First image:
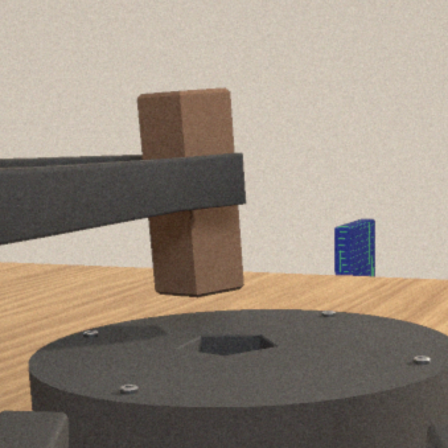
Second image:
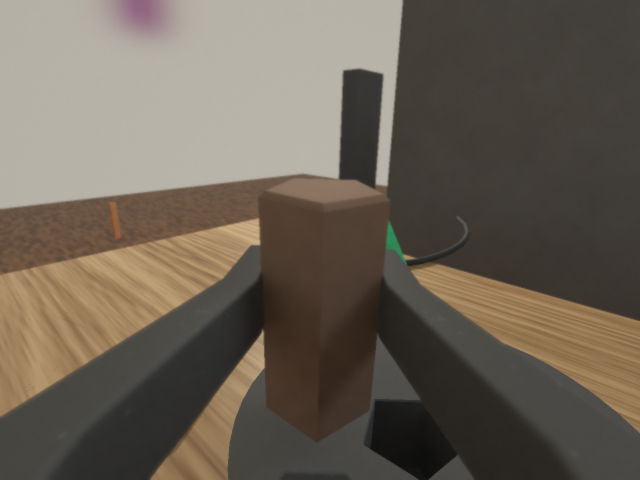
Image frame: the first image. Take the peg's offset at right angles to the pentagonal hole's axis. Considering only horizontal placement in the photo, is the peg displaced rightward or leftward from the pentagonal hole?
It's displaced leftward.

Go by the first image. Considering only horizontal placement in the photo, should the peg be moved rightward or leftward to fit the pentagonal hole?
It should be moved rightward.

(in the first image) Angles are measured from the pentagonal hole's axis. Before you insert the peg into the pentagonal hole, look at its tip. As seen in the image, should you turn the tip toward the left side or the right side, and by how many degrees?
The left side, 2 degrees

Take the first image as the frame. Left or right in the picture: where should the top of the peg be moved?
Right

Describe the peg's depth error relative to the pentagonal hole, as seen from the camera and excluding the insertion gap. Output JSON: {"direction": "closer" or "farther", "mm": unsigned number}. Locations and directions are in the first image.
{"direction": "farther", "mm": 26}
